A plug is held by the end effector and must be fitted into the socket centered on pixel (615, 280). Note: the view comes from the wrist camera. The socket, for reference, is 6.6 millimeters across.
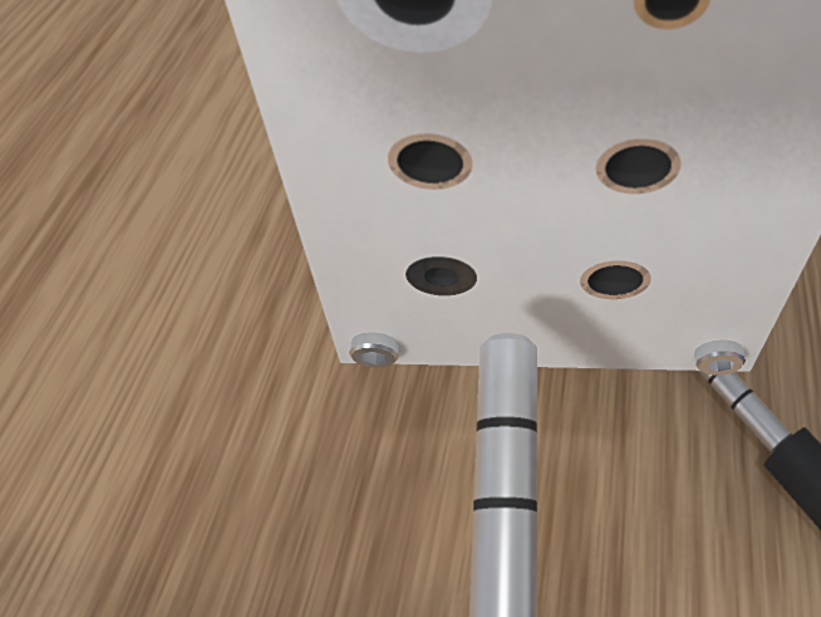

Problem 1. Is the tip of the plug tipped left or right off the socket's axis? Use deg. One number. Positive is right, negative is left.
0
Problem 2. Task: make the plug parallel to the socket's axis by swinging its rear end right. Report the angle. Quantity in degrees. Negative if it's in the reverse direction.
0
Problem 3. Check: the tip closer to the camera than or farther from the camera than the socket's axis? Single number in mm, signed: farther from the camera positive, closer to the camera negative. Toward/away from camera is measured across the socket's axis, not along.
-1
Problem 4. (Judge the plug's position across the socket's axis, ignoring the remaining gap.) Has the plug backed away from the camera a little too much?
No
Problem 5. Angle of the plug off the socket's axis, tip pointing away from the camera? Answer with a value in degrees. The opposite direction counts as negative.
-10
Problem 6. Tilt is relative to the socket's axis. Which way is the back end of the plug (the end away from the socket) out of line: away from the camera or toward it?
Away from the camera
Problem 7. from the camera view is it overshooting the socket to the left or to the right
to the left
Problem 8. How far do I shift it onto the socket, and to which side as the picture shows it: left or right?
12 mm to the right
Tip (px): (508, 339)
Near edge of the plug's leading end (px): (507, 333)
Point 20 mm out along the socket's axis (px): (629, 450)
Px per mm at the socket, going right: 8.5
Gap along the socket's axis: 8 mm
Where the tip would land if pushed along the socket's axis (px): (510, 279)
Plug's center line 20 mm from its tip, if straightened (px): (503, 532)
